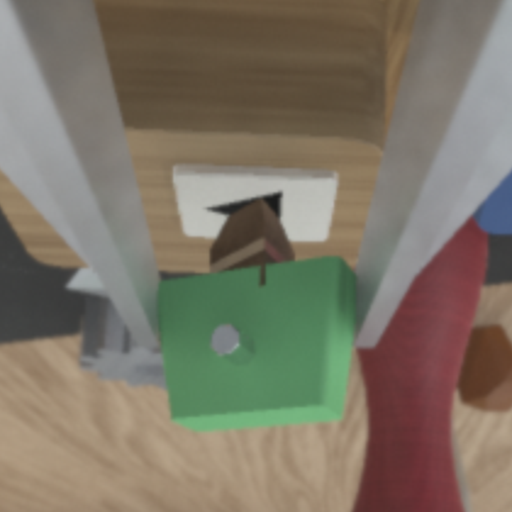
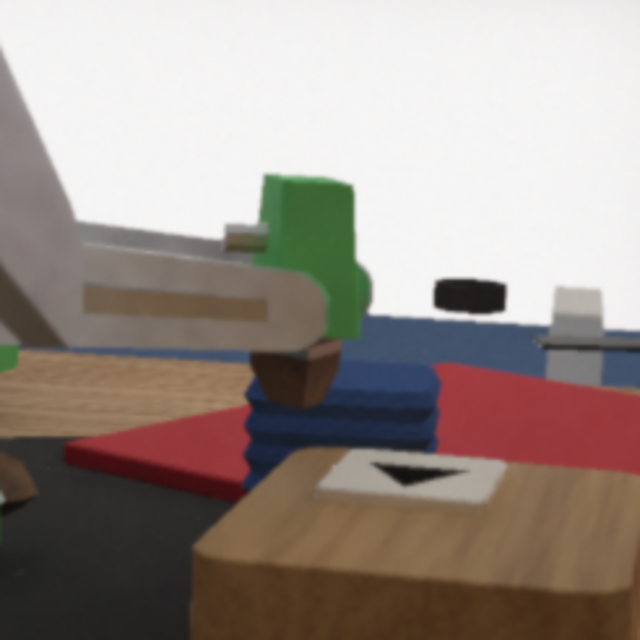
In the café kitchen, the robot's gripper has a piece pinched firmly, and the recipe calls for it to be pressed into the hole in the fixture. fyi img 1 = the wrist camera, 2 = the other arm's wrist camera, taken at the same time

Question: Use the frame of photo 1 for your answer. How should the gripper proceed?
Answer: Tilt the piece's tail end 3° left, pivoting on its tip. Twist it 22° clockwise, as seen from its tail end. Shift the piece 18.2 mm away from the camera. Then slide it straight in.
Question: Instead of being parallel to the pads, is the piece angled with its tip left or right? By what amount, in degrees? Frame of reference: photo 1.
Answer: 0°
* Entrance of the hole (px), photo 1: (255, 211)
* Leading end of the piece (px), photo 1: (256, 212)
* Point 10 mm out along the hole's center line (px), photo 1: (252, 264)
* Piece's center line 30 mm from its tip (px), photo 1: (256, 401)
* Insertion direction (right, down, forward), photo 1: [0.05, -0.98, 0.19]
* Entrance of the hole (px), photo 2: (414, 473)
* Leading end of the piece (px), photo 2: (297, 403)
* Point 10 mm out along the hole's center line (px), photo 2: (417, 406)
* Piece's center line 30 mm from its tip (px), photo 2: (306, 197)
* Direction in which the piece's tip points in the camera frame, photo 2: [-0.06, 0.97, 0.23]
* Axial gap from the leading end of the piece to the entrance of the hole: 8.8 mm
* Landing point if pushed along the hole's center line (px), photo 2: (295, 462)
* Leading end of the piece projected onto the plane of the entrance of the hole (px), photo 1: (258, 159)
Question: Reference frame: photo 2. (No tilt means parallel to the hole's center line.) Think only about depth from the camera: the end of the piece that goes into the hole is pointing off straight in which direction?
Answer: Toward the camera
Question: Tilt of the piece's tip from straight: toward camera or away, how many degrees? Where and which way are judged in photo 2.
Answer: Toward, 3°
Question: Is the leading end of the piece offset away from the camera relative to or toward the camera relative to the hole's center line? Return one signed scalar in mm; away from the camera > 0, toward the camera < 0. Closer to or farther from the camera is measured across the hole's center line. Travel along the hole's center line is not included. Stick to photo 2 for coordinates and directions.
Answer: +4.0
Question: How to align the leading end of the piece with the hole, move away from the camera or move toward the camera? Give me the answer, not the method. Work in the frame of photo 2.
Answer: Toward
